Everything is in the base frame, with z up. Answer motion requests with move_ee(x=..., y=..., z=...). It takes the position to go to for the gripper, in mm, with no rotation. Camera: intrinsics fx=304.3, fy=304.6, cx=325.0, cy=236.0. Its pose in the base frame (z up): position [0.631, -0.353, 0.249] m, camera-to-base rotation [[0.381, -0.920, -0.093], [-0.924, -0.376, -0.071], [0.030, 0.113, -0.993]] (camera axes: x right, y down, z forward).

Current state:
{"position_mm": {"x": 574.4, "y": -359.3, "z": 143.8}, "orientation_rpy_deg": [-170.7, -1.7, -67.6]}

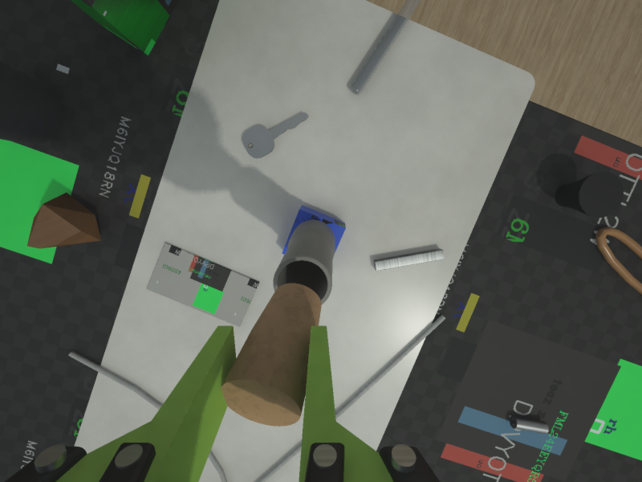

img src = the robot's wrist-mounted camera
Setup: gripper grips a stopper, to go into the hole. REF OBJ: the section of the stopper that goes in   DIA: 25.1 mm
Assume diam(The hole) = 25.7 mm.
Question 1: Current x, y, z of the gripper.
{"x": 574.4, "y": -359.3, "z": 143.8}

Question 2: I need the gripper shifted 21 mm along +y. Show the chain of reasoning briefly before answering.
Now at {"x": 574.4, "y": -359.3, "z": 143.8}
Move by {"x": 0.0, "y": 21.0, "z": 0.0}
x: 574.4 + 0.0 = 574.4
y: -359.3 + 21.0 = -338.3
z: 143.8 + 0.0 = 143.8
Answer: move_ee(x=574.4, y=-338.3, z=143.8)
